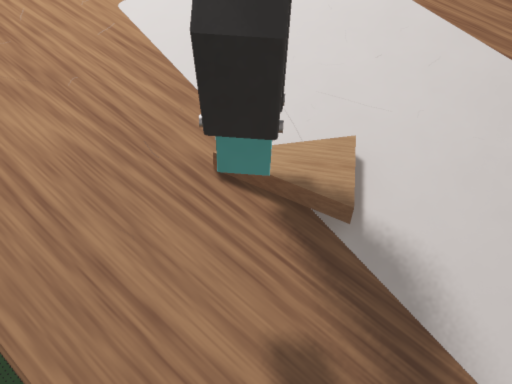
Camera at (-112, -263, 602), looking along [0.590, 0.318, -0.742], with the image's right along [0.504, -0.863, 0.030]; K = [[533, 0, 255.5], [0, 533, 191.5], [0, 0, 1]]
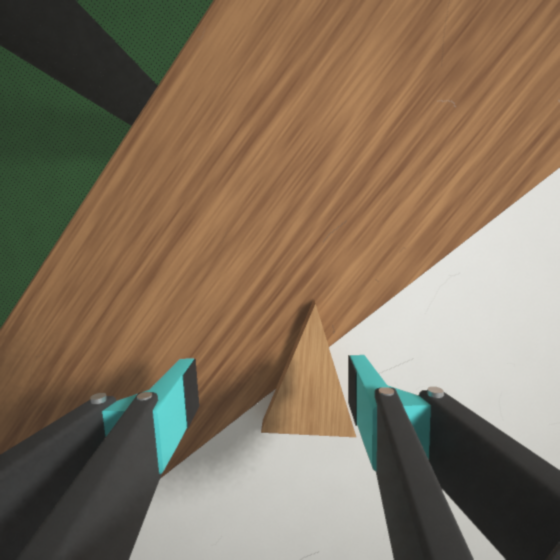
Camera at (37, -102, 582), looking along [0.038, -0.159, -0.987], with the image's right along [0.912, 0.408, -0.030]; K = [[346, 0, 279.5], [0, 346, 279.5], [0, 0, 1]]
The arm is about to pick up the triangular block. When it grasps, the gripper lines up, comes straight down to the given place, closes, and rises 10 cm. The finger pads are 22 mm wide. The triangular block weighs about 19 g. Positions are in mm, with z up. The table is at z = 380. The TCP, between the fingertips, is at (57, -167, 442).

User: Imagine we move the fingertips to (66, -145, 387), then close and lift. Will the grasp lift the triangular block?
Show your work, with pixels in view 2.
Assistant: Open fingertips: (250, 313) and (363, 310)
Their height above the table: 7 mm
Way in: clear.
The fingers overlap it by 7 mm from their tips.
Width at the pads: 11 mm
Once gripped, the pads press on it about 20° from head-on.
Weight: about 19 g
Center of mass: (310, 387), 44 mm horizontally from the middle of where it's gripped
The pads can hold that.
Answer: Yes
